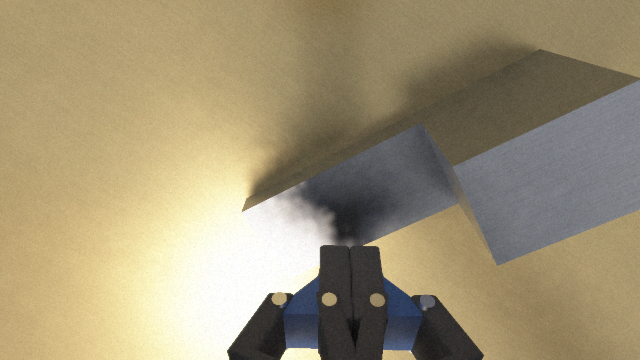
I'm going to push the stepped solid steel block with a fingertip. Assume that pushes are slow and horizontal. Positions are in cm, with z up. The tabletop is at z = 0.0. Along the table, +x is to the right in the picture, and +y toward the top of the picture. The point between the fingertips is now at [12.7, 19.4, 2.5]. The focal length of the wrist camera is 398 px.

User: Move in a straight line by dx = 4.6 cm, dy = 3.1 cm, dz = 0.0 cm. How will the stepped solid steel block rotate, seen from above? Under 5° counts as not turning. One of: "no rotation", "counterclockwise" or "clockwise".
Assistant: counterclockwise
